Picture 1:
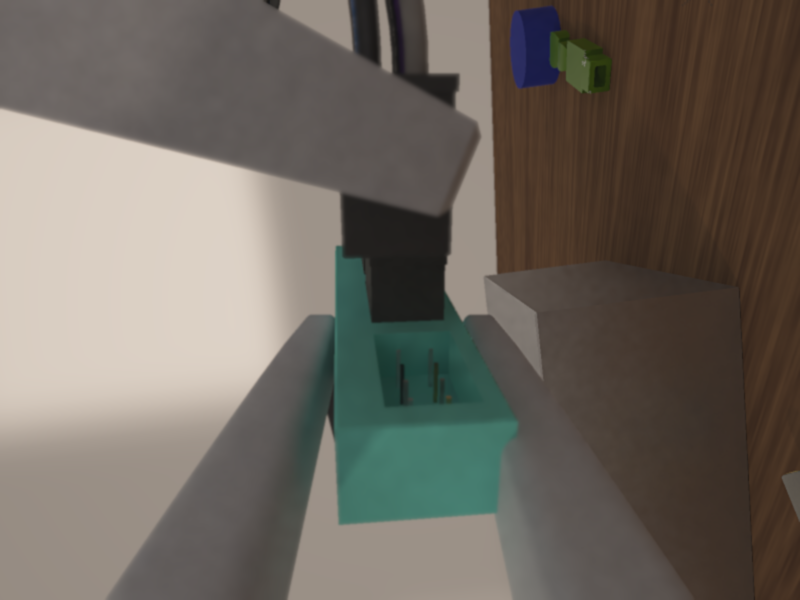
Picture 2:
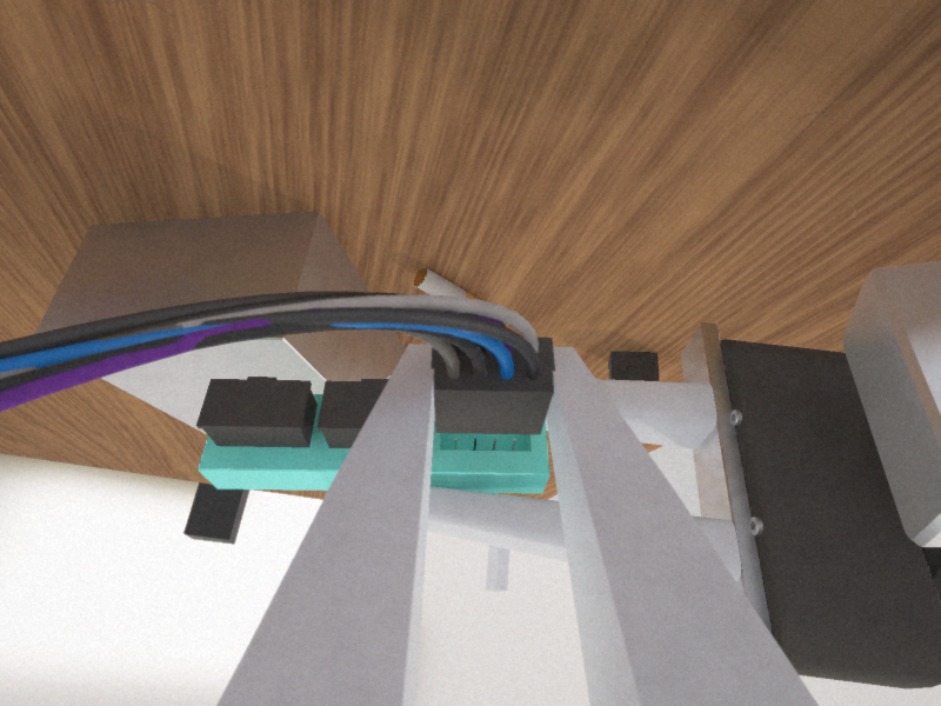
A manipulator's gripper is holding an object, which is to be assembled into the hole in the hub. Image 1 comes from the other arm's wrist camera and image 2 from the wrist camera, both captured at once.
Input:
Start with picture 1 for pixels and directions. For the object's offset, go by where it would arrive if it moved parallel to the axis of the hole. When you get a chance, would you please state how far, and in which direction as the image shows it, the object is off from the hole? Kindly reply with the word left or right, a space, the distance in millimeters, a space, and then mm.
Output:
left 5.4 mm
